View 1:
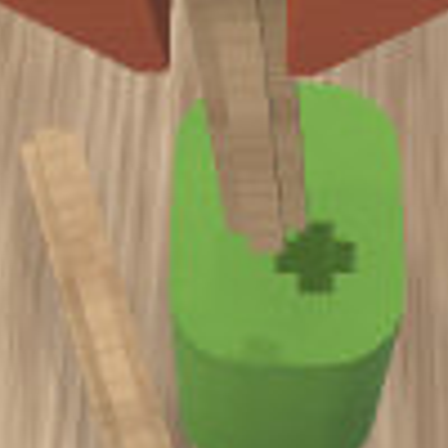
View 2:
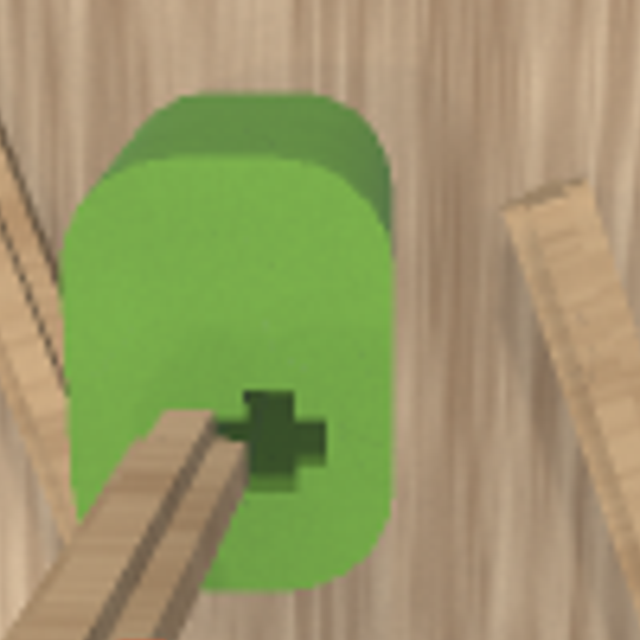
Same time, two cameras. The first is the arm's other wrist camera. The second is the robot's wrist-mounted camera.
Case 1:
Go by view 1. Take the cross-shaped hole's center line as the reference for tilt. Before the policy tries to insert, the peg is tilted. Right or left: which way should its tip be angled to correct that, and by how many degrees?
Left, 5 degrees
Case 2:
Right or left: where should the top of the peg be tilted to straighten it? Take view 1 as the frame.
right
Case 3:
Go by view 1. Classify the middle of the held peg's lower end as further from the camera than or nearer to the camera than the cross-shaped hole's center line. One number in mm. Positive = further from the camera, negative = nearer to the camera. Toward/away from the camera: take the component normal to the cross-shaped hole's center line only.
0
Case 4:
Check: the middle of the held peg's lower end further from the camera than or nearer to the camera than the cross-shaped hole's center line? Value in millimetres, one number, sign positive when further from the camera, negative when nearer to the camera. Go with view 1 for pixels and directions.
0
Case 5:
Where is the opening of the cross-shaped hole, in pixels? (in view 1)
(315, 256)
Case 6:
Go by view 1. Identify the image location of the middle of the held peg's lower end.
(267, 217)
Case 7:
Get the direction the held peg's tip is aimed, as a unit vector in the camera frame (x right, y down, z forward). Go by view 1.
[0.05, 0.45, 0.89]
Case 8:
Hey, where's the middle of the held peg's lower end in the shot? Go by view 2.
(192, 461)
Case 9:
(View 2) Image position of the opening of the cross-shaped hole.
(270, 441)
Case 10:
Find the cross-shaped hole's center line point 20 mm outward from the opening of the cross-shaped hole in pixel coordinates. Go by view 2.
(256, 519)
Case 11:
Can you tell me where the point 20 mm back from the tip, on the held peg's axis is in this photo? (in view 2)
(145, 545)
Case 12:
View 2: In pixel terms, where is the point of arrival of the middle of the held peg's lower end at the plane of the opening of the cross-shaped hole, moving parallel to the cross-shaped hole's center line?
(200, 431)
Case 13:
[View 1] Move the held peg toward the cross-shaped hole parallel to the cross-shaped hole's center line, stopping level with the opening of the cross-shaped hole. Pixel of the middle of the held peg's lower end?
(265, 248)
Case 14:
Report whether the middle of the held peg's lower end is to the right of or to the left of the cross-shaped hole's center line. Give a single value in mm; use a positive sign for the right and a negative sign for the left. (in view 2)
-6
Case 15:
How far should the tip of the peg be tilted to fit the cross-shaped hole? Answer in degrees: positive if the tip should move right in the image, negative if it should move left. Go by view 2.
-5°
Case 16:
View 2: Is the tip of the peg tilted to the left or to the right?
The tip is tilted to the right.
